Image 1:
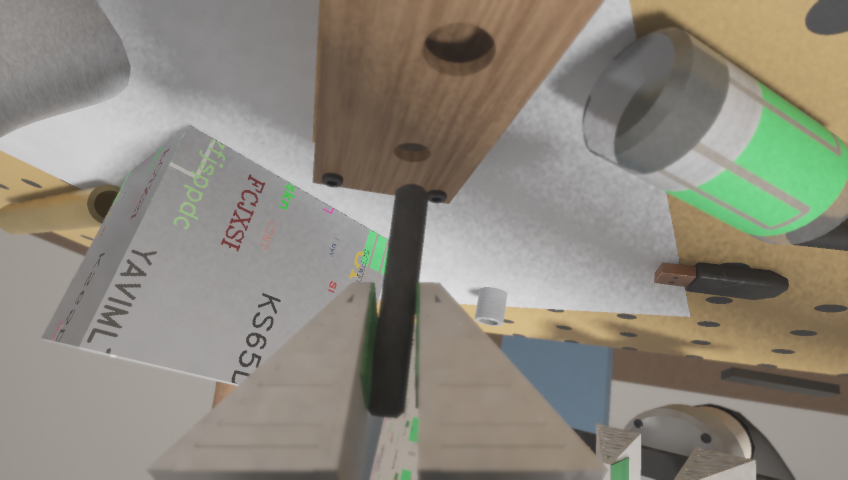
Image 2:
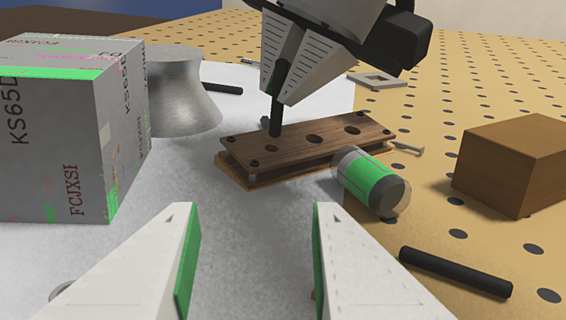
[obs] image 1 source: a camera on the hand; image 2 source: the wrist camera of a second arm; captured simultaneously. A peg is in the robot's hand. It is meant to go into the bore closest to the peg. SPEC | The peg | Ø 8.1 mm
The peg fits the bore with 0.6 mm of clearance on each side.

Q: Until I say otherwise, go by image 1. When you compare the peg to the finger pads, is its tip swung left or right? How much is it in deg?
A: right, 6°

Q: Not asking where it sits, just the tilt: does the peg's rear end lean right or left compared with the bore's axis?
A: left

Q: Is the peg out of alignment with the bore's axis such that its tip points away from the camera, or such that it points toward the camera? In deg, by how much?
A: toward, 1°

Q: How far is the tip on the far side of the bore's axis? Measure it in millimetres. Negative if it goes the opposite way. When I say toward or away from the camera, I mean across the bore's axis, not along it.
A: -0.1

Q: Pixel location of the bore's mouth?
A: (412, 152)

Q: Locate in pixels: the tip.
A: (412, 188)

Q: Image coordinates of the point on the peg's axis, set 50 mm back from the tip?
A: (385, 408)

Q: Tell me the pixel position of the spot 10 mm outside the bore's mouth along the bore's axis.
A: (409, 189)

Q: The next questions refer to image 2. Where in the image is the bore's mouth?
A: (271, 148)

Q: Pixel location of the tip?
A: (274, 135)

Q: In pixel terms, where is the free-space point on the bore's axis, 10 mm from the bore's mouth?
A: (273, 135)

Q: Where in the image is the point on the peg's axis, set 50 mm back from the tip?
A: (282, 62)

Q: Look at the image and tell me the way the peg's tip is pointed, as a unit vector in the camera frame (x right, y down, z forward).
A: [-0.10, 0.85, 0.52]

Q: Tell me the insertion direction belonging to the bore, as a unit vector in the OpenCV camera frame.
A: [-0.15, 0.83, 0.54]

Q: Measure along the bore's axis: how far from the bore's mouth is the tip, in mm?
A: 10.0 mm

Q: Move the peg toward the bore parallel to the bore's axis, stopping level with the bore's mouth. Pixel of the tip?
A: (272, 148)

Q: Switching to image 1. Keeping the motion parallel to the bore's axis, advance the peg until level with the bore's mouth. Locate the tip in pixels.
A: (415, 152)
